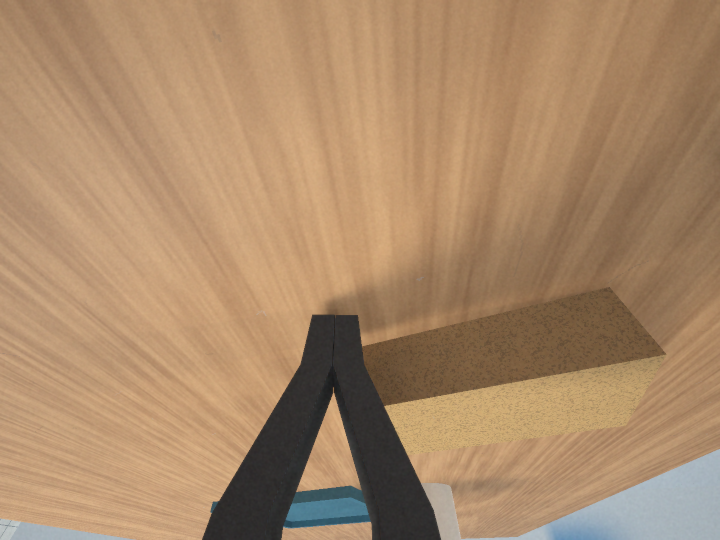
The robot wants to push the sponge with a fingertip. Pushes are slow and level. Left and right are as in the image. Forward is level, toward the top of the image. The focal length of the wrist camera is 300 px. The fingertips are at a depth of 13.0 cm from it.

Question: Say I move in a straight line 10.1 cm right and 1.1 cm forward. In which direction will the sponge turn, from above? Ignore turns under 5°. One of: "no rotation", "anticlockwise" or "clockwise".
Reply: clockwise

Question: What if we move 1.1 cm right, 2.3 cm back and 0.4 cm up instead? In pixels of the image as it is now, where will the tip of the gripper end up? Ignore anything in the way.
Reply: (361, 365)

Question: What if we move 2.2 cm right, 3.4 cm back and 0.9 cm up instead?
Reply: (382, 387)

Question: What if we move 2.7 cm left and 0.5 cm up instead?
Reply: (270, 341)
